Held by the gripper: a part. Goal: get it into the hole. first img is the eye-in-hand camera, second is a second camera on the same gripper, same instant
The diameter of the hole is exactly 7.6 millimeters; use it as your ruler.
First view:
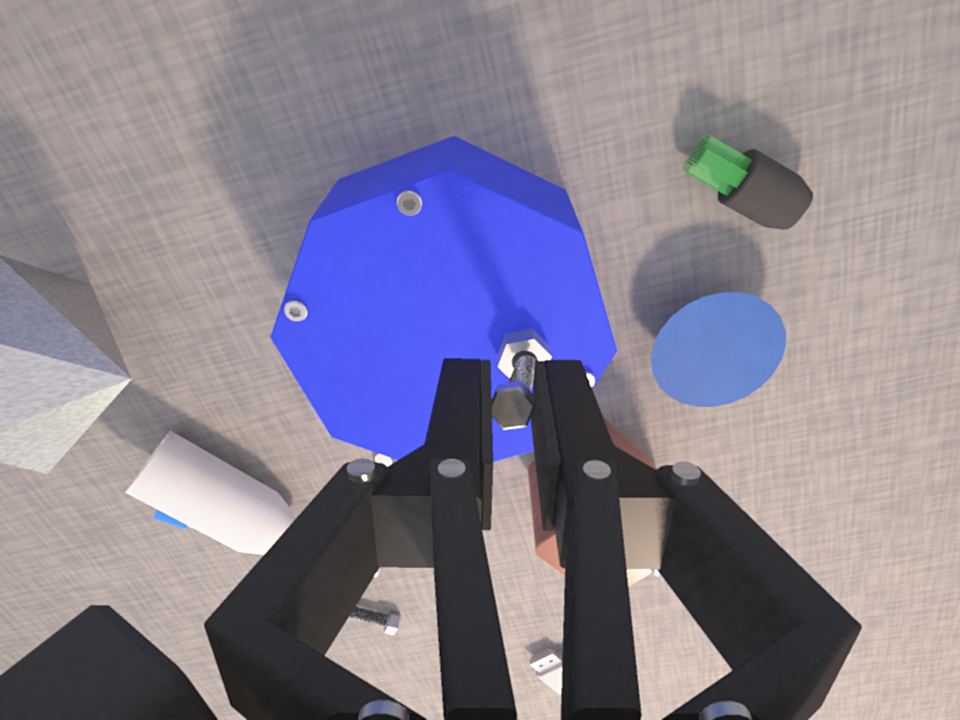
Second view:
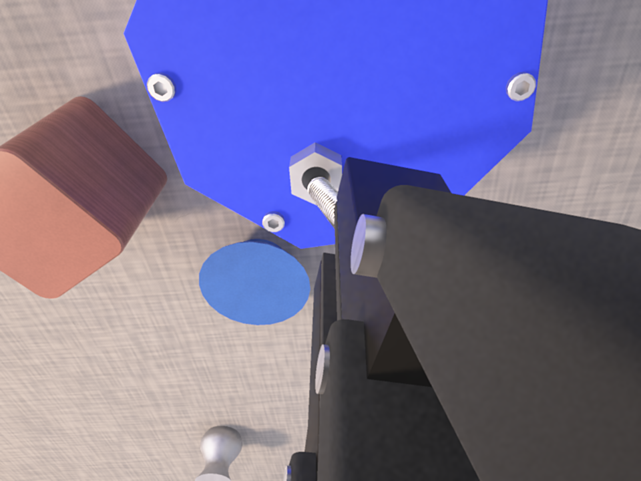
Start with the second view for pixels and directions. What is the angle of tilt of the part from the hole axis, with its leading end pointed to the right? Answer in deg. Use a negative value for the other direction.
-17.9

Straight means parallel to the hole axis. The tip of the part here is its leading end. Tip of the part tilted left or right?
Left

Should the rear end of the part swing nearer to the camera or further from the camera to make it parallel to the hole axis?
Further

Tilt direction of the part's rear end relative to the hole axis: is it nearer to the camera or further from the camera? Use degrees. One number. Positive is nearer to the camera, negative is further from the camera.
7.1

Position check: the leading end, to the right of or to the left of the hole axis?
Right

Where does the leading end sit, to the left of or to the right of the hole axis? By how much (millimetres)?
0.6 mm right
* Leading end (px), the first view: (526, 365)
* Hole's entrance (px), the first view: (524, 361)
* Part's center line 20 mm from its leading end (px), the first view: (519, 385)
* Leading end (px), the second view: (318, 187)
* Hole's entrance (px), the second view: (316, 180)
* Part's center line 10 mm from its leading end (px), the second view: (331, 203)
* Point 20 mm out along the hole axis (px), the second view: (314, 223)
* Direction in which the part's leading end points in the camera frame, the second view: [-0.31, -0.47, 0.82]
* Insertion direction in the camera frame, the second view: [0.00, -0.59, 0.81]
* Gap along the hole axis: 3.1 mm
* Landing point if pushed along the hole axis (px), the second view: (318, 181)
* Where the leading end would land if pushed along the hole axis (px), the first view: (526, 359)
